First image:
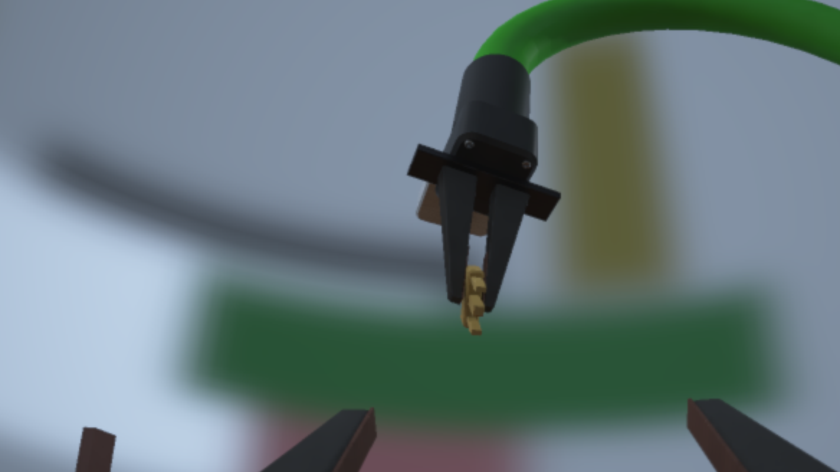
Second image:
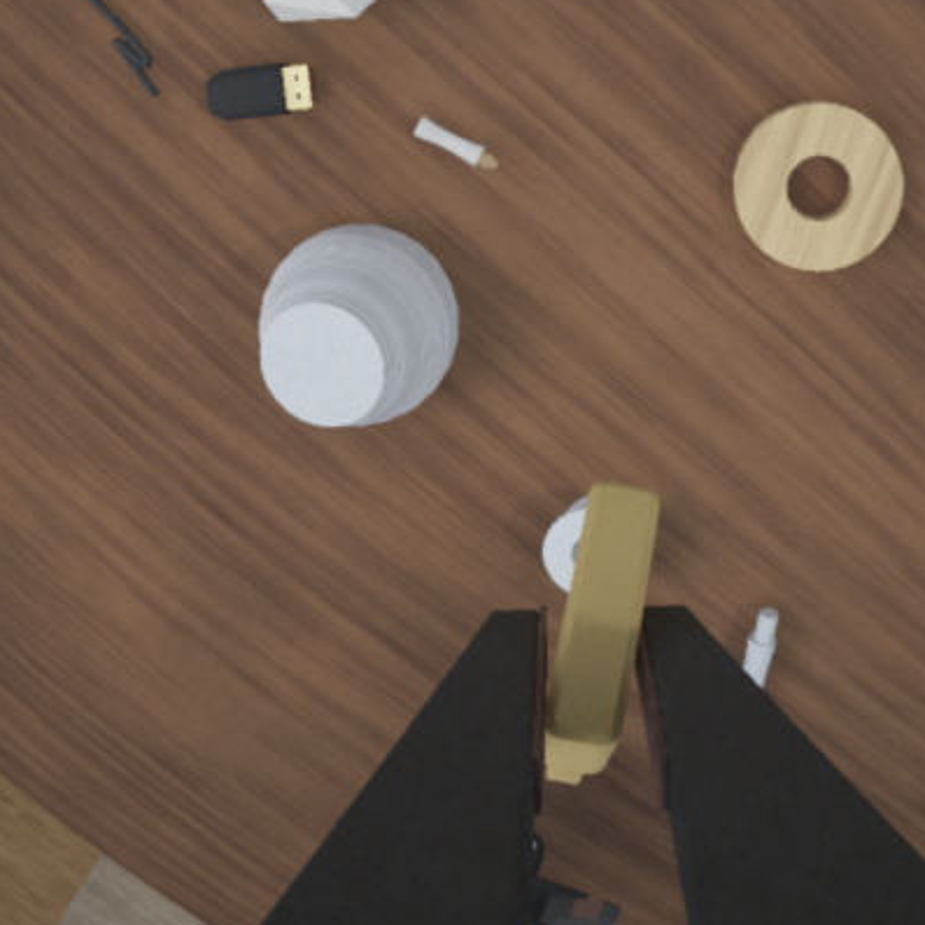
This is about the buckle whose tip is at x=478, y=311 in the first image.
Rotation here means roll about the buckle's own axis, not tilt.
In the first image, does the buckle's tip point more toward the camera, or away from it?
Toward
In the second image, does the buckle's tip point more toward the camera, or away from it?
Away
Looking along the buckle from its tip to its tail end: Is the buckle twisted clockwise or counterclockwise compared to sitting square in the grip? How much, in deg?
Counterclockwise, 12 deg
